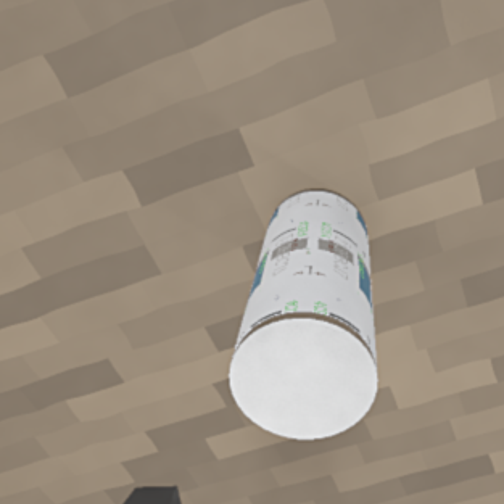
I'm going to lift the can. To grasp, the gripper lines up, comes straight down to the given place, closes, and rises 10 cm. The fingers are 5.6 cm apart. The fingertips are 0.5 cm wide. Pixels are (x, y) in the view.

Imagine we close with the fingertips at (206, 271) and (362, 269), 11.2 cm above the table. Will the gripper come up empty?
Yes
